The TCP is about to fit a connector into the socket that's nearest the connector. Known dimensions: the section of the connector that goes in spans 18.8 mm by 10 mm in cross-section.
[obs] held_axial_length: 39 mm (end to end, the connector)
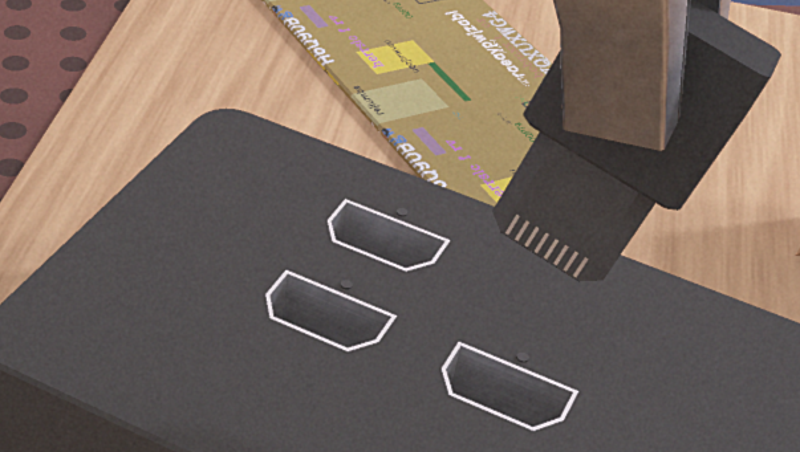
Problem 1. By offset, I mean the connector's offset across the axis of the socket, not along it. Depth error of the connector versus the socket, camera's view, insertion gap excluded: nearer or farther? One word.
farther

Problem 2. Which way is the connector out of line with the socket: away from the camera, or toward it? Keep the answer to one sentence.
It is out of line away from the camera.

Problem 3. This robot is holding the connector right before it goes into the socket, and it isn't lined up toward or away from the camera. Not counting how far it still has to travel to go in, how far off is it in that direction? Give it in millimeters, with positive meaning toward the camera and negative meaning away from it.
-1.0 mm

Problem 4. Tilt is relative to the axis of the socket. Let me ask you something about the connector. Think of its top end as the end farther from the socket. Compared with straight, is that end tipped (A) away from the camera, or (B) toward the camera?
A

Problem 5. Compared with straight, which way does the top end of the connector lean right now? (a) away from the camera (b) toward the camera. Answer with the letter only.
a

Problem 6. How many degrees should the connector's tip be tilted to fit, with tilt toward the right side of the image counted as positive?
14.9°
